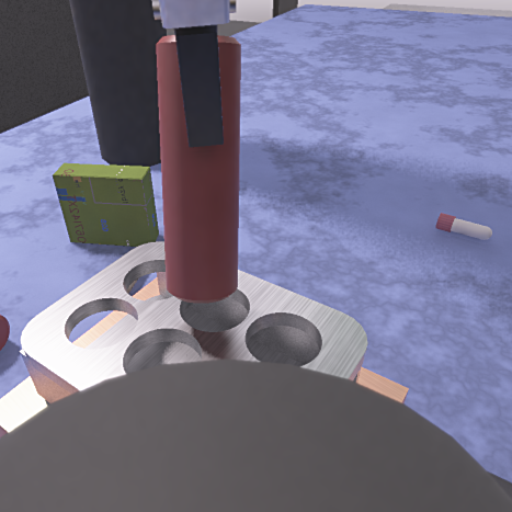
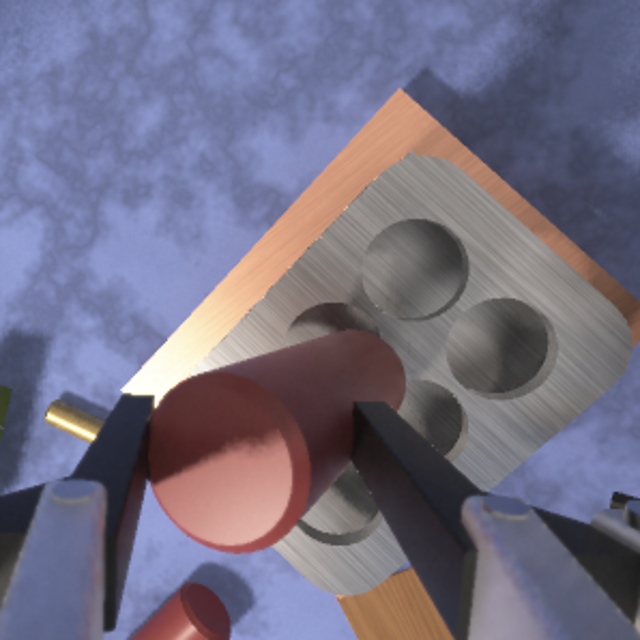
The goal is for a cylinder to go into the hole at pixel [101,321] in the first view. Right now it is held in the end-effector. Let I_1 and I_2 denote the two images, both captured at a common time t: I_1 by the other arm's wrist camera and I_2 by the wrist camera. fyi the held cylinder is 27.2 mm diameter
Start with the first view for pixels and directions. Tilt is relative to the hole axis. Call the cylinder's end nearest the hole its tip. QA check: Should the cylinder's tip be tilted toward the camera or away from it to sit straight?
The tip should be tilted 16.0° away from the camera.

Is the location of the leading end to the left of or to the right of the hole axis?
right

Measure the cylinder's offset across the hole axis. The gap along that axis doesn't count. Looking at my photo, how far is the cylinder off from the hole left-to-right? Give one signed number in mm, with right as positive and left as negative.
+40.2 mm

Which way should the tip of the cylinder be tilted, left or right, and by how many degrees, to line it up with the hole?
Right, 5.7 degrees

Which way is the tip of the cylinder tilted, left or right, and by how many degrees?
Left, 5.7 degrees
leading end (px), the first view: x=202, y=290
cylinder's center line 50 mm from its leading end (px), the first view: x=200, y=157
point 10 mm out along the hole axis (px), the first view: x=96, y=303
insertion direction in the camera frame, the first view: [0.03, 0.80, 0.60]
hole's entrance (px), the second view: x=336, y=500
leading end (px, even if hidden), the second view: x=354, y=379
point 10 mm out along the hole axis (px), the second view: x=337, y=515
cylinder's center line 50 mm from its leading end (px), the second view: x=296, y=415
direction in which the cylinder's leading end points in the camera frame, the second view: [0.46, -0.05, 0.88]
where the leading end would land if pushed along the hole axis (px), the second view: x=351, y=368
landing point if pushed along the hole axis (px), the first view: x=204, y=317

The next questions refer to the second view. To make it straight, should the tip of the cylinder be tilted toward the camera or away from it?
The tip should be tilted 6.6° toward the camera.
